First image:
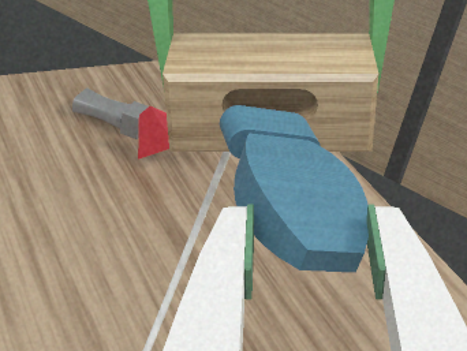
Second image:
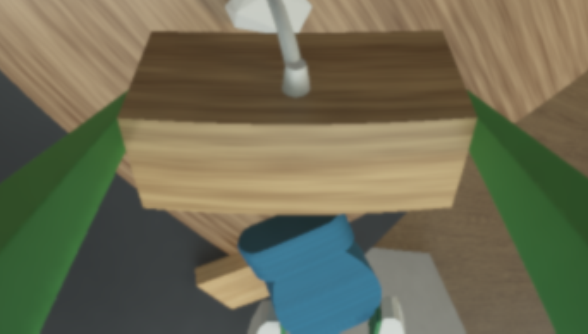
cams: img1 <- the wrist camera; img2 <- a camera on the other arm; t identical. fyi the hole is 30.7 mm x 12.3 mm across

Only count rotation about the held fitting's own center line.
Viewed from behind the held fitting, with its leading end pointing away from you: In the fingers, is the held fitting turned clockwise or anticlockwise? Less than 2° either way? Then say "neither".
clockwise

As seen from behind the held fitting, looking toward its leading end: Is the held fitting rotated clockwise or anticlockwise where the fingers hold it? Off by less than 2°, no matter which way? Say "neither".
clockwise

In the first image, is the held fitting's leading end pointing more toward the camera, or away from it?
away

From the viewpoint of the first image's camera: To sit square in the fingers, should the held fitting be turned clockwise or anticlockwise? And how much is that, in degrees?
anticlockwise, 18.0°
